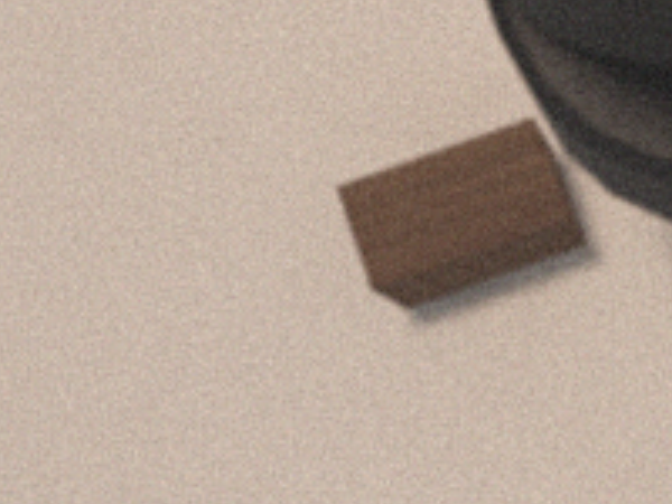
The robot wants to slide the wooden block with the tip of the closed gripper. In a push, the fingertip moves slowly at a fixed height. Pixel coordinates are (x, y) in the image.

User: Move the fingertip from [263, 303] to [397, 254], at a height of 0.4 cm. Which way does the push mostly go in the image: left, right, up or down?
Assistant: right

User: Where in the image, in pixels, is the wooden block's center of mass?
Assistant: [467, 217]

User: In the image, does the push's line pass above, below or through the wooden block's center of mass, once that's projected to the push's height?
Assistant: Through it

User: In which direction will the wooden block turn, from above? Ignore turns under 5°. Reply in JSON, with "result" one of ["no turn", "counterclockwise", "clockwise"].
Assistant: {"result": "no turn"}
